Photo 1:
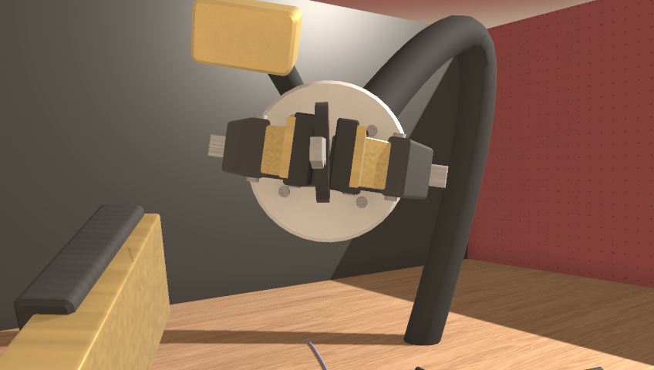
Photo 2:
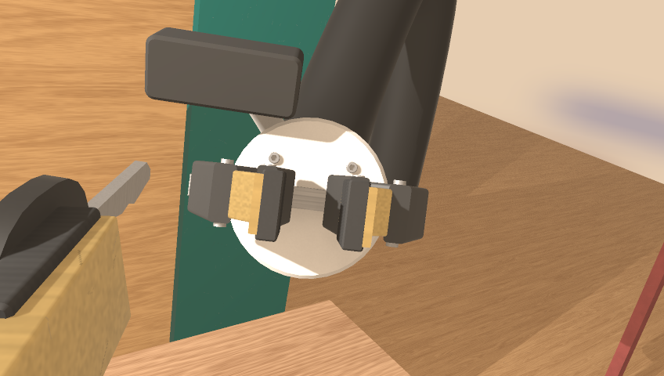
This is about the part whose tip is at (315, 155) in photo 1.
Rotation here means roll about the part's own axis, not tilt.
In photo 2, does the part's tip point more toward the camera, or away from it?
away
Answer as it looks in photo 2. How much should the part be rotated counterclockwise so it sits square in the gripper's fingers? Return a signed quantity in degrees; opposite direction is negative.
9
